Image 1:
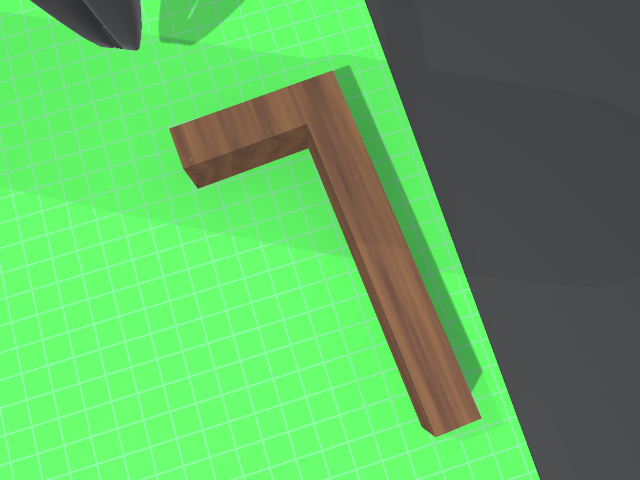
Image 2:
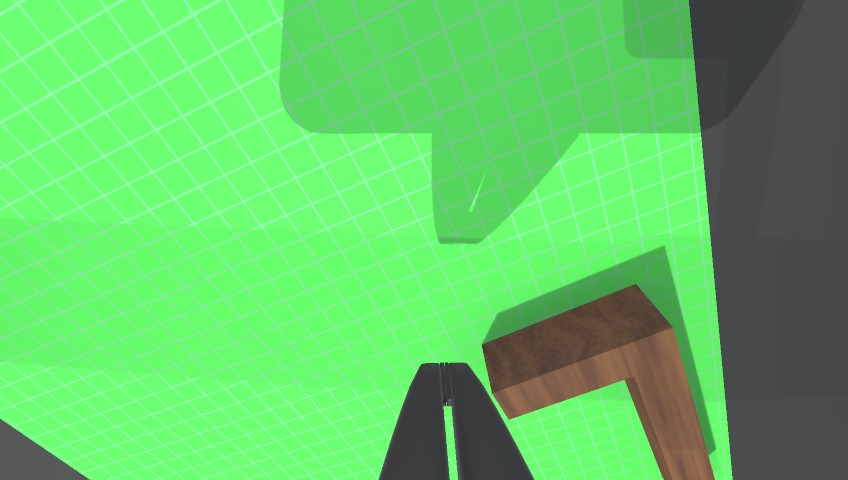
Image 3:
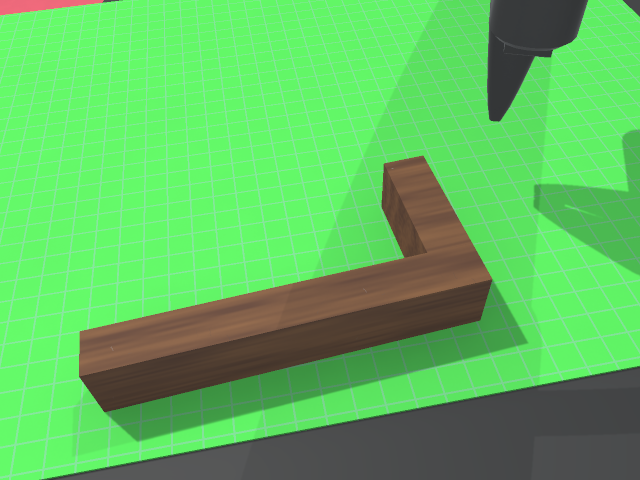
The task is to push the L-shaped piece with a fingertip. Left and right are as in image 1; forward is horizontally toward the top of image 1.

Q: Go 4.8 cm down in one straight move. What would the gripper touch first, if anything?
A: The table
